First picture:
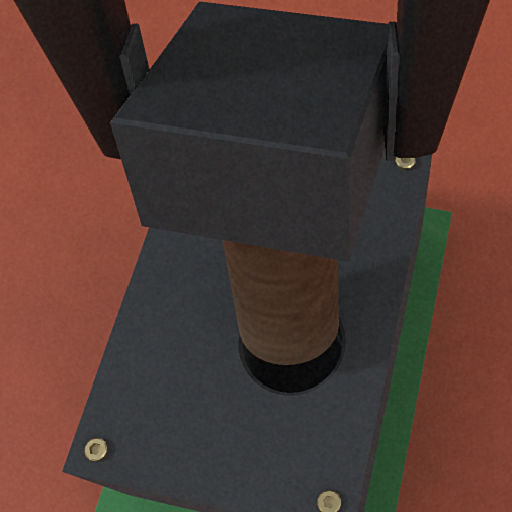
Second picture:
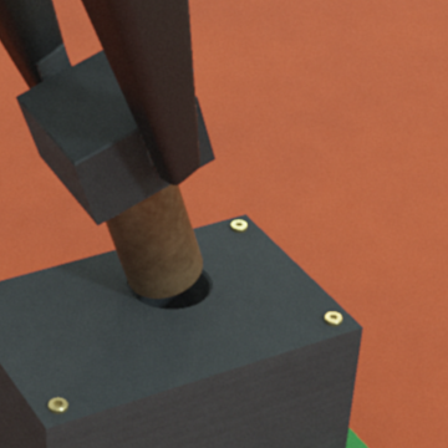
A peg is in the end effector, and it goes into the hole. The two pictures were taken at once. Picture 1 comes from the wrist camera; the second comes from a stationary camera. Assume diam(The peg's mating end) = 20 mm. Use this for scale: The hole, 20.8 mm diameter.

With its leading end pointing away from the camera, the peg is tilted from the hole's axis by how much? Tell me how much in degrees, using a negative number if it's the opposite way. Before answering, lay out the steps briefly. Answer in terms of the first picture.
If it were straight, the peg would be seen about 20° from end-on
It's seen about 38° from end-on
Its top leans 38 - 20 = 18° further from the camera, so its leading end points nearer to the camera
Final answer: -18
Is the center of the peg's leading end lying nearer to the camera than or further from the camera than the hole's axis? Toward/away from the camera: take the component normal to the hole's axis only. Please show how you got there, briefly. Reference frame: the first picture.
The first picture: leading end at (289, 328), hole at (292, 342)
The second picture: leading end at (166, 273), hole at (170, 283)
Let g be the gap along the axis, d the offset away from the first picture's camera, and s the offset to the right in the first picture
s ≈ 0.4 mm
In the first picture it looks 2.7 mm out along the axis: 0.32 g + 0.95 d = 2.7
In the second picture it looks 2.6 mm out along the axis: 0.81 g - 0.51 d + 0.28 s = 2.6
Solving: g = 4.0 mm, d = 1.5 mm
Final answer: further
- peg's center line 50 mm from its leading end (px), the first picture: (269, 125)
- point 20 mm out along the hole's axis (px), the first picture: (280, 308)
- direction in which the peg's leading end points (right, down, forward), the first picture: [0.00, 0.65, 0.76]
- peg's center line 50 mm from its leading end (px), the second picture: (115, 128)
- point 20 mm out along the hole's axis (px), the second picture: (172, 218)
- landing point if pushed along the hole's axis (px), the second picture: (165, 286)
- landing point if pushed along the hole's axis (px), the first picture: (291, 335)
